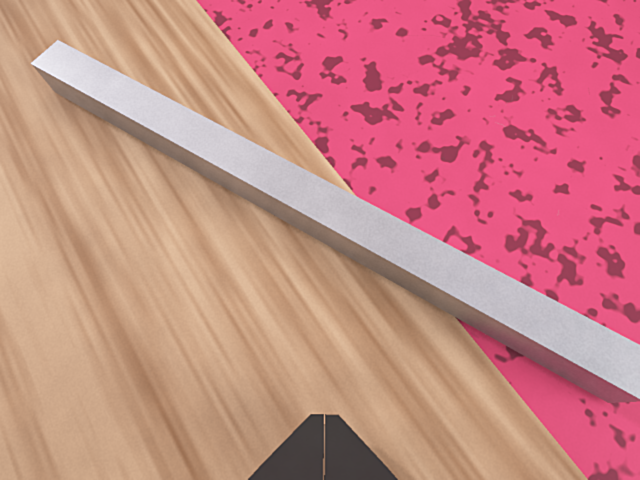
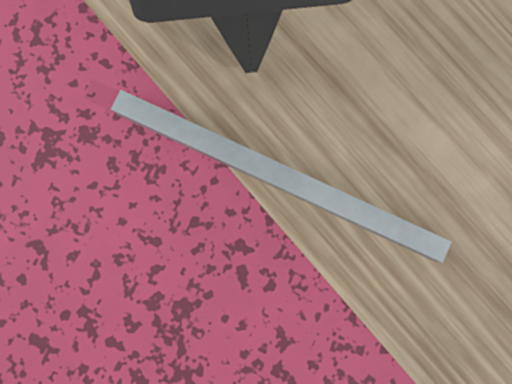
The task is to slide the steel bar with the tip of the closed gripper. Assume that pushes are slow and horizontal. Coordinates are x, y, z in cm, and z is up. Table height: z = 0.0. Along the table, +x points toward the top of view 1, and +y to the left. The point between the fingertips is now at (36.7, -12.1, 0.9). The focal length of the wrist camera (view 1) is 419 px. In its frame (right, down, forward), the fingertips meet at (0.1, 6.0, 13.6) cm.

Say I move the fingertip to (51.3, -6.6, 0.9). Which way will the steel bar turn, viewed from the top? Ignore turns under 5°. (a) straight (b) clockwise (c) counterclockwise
b

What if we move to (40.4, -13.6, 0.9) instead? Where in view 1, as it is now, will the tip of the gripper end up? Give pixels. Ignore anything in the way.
(363, 311)

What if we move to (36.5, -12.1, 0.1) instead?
(324, 429)

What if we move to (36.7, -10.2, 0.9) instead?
(265, 425)
